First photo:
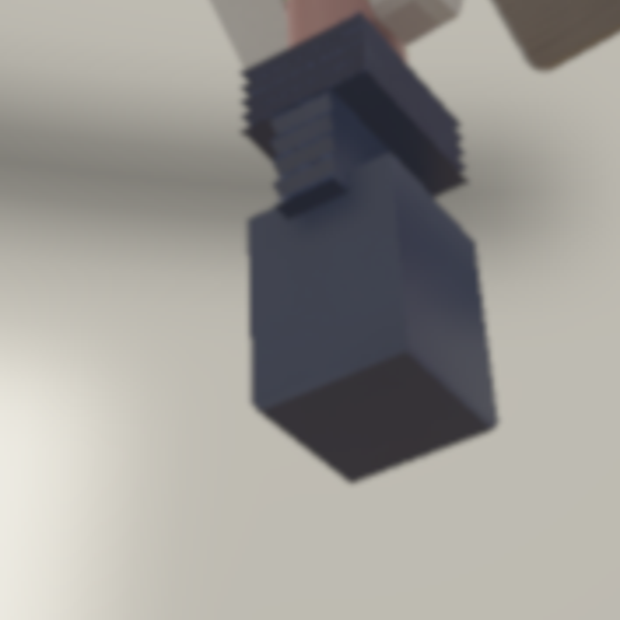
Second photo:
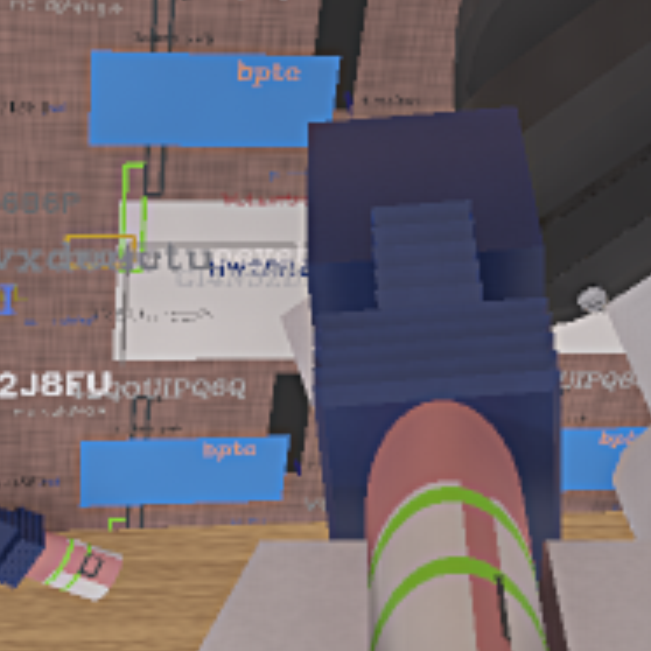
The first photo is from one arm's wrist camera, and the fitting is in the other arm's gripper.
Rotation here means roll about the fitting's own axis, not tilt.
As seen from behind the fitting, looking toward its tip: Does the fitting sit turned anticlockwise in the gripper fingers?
Yes
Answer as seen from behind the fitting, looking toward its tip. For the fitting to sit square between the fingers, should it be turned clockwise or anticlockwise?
Clockwise
